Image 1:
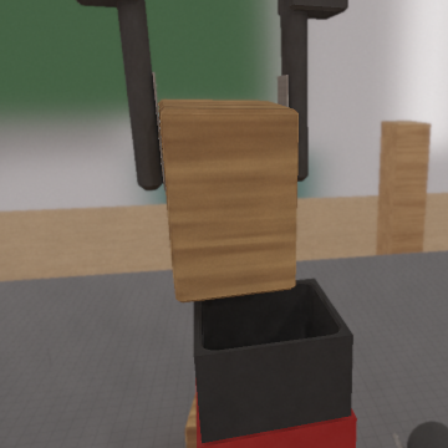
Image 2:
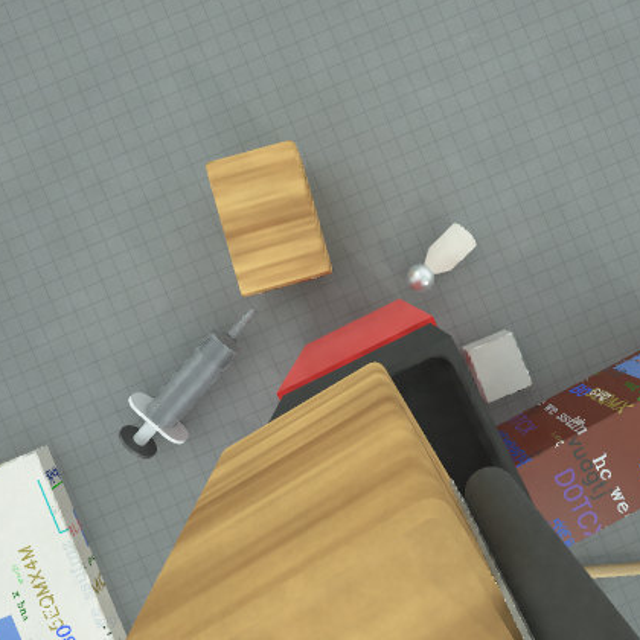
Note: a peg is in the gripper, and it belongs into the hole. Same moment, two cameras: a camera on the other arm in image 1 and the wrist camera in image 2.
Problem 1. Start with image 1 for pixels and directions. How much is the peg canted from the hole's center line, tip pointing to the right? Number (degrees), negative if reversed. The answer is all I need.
-1
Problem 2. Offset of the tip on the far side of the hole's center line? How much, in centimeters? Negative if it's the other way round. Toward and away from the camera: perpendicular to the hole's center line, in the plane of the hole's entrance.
0.82
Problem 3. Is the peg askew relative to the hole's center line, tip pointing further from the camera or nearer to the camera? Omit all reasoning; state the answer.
Further
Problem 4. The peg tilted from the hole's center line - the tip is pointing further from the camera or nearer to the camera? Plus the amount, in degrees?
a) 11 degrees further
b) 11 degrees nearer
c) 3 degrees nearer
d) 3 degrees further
d
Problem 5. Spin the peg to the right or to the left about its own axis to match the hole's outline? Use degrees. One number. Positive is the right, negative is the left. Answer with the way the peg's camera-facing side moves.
-4
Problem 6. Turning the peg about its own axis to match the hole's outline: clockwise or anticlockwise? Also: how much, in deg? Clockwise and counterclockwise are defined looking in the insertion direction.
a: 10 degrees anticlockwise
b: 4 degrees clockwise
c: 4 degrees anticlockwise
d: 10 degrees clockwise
b
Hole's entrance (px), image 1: (265, 310)
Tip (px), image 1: (229, 272)
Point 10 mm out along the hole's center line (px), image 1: (264, 284)
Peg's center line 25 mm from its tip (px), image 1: (227, 205)
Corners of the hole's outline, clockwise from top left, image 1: (199, 292), (310, 280), (343, 332), (202, 350)
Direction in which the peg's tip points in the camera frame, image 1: [-0.04, 0.94, 0.34]
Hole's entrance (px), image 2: (404, 474)
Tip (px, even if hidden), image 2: (345, 480)
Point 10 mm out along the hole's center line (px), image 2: (409, 493)
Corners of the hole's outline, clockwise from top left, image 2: (279, 432), (446, 350), (528, 516), (362, 599)
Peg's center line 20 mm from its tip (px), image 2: (349, 536)
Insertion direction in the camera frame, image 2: [-0.01, 0.00, 1.00]
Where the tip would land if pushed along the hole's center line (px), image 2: (345, 459)
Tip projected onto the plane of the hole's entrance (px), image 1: (231, 302)
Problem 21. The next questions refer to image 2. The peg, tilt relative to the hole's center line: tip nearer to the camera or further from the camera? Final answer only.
Nearer
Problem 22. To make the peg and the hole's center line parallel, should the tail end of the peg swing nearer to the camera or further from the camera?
Nearer
